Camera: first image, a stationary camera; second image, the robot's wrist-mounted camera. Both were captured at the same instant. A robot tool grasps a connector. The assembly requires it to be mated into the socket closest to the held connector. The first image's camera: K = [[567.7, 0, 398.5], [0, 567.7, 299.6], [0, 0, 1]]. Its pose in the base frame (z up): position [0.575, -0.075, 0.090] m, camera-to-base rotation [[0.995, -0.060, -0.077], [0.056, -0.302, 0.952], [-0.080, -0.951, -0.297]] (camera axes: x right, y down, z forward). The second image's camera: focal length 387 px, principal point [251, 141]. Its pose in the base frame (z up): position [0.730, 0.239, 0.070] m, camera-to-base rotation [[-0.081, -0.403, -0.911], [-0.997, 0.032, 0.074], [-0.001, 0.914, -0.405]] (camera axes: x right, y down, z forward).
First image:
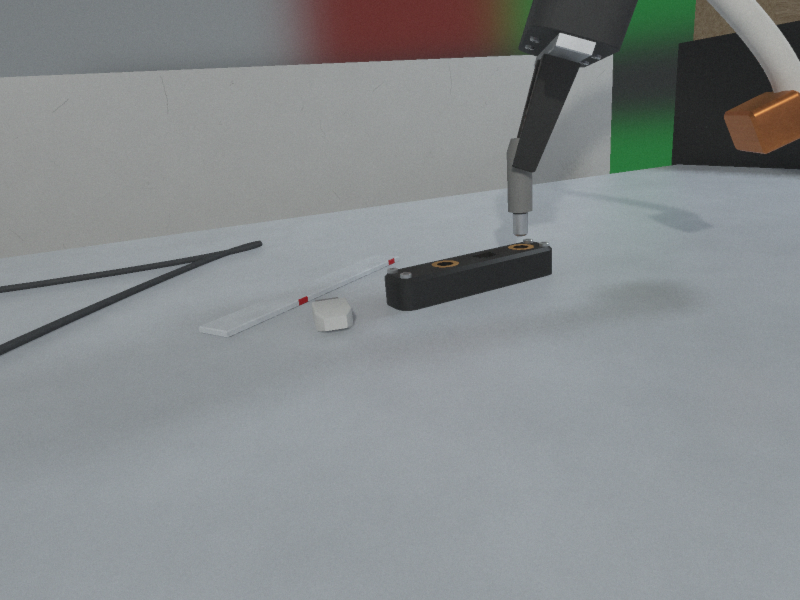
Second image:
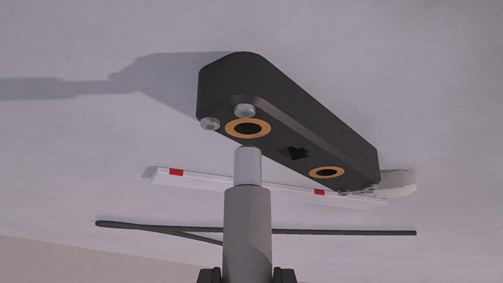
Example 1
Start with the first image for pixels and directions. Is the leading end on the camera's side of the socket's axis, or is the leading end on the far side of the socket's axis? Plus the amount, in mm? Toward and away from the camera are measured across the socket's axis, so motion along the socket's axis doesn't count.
0.0 mm
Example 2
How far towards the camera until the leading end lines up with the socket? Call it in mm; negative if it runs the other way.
0.0
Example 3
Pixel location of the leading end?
[520, 235]
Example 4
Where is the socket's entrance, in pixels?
[520, 246]
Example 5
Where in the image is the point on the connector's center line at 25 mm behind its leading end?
[519, 191]
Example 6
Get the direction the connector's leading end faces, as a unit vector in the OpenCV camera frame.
[0.08, 0.95, 0.30]
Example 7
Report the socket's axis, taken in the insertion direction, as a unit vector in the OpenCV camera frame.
[0.08, 0.95, 0.30]
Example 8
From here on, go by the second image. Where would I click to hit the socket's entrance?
[247, 128]
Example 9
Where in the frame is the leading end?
[247, 148]
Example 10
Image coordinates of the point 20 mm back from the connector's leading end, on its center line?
[247, 212]
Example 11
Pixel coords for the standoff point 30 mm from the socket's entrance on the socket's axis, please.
[247, 223]
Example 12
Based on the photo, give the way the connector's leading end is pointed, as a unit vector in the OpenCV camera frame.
[0.00, -0.91, 0.41]
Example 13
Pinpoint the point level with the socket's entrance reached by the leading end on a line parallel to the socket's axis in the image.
[247, 128]
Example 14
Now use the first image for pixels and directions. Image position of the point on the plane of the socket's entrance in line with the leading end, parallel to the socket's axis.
[520, 246]
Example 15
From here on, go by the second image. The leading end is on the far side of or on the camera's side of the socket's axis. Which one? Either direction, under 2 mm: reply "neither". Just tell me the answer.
neither
